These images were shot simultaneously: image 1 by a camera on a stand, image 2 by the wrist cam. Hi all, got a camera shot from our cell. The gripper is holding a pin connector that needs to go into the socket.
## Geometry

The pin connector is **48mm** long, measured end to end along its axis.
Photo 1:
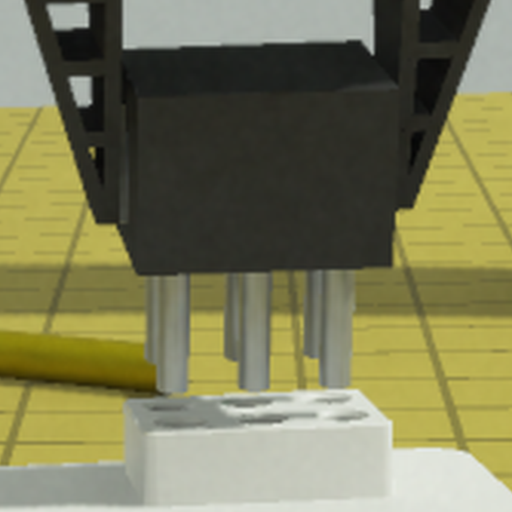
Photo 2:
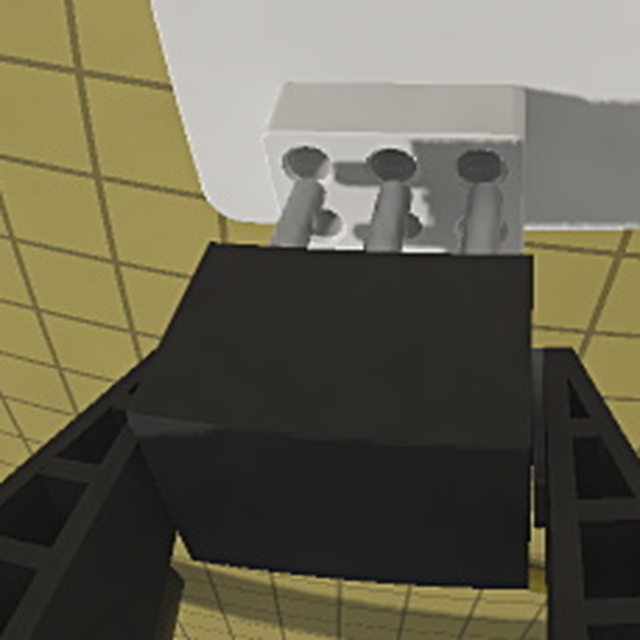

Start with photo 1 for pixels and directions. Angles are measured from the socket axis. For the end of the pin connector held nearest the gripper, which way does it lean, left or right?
right

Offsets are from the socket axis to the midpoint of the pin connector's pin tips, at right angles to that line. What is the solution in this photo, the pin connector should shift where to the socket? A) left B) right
B

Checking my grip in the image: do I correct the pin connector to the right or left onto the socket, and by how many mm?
Right, 0.9 mm

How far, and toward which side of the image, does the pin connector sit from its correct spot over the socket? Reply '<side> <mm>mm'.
left 0.9mm

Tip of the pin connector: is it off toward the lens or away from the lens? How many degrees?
Away from the lens, 10°

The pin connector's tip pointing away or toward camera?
away

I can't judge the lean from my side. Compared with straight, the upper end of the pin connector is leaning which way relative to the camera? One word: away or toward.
toward
